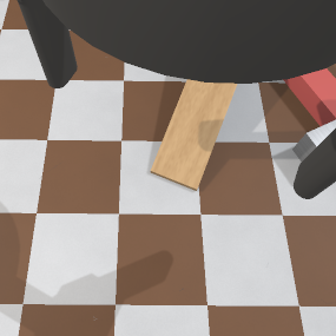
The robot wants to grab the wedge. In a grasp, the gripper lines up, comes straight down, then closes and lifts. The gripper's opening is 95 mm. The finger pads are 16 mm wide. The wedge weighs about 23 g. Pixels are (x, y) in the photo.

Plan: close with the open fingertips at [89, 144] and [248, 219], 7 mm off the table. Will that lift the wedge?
No.
